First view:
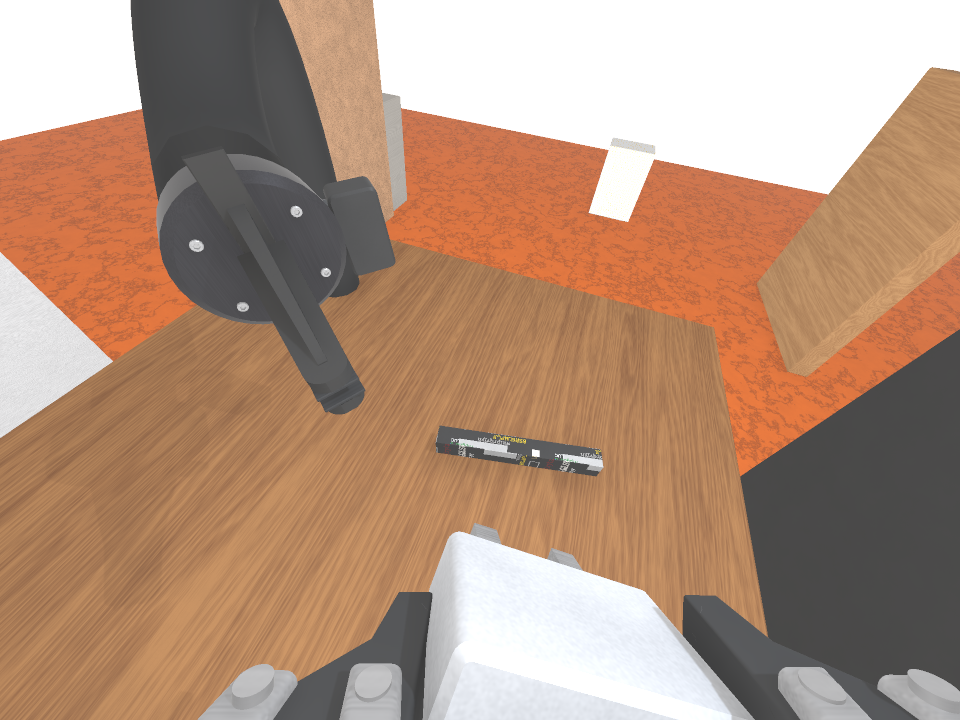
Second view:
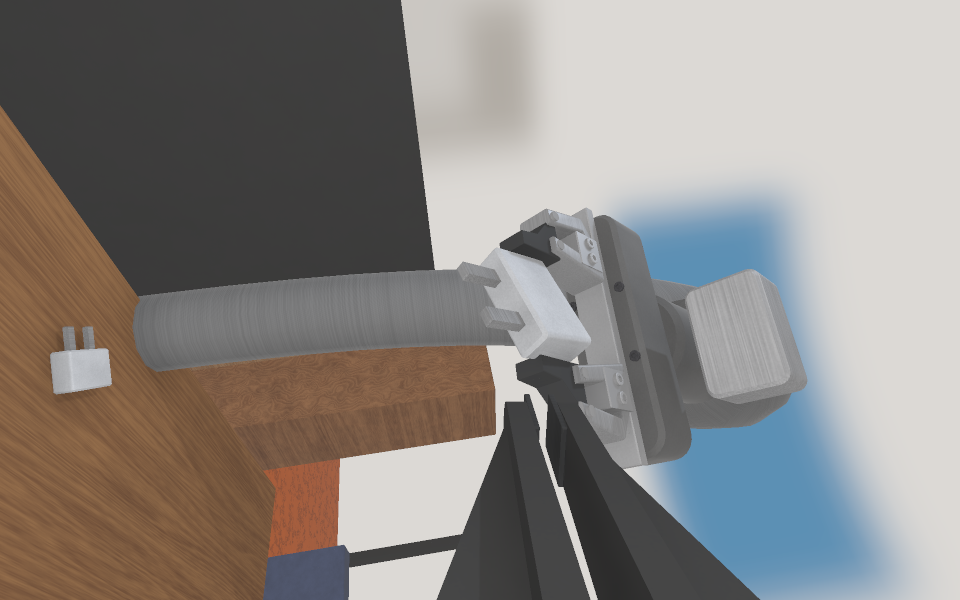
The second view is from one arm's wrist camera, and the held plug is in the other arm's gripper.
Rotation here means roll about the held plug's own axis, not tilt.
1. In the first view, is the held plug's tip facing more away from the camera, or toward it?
Away
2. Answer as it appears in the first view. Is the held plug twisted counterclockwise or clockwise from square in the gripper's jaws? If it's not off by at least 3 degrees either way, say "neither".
Clockwise
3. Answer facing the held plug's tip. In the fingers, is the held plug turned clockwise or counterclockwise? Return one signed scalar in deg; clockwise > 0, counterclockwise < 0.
-19
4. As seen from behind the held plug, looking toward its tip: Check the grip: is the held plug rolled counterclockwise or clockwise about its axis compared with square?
Clockwise
